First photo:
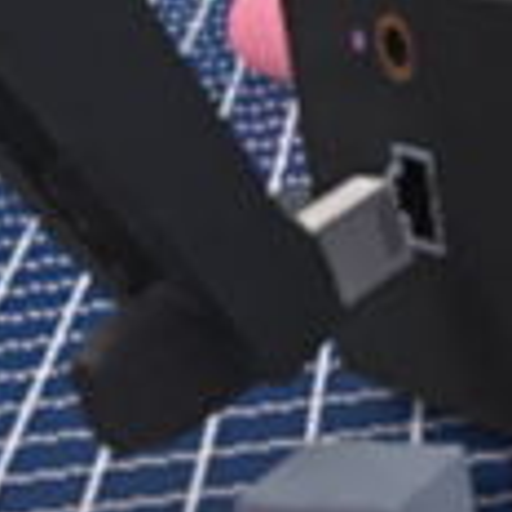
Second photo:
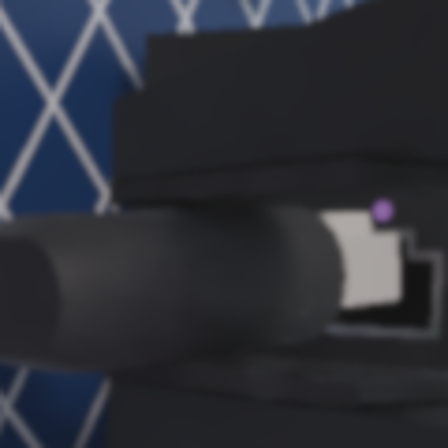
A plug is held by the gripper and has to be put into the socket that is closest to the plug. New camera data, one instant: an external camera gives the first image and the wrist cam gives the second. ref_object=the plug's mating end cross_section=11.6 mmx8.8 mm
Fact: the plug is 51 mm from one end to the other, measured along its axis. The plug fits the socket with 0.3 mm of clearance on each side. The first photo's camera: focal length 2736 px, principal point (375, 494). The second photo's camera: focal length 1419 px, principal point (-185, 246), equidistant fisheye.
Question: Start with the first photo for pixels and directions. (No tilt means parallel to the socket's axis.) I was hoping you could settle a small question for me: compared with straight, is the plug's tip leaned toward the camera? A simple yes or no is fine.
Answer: No

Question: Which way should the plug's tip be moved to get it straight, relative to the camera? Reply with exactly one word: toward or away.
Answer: toward

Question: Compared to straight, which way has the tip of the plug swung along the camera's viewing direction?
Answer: Away from the camera

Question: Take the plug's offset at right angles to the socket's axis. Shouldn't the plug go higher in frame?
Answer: Yes

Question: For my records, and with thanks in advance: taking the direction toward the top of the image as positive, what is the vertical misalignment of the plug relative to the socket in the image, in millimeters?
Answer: -0.9 mm

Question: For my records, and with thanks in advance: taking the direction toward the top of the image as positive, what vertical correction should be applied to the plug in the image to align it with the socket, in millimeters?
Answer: +0.9 mm

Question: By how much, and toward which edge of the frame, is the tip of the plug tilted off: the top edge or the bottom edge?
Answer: 13° toward the top edge

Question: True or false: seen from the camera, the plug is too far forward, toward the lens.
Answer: False

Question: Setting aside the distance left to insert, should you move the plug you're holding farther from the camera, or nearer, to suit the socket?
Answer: Nearer
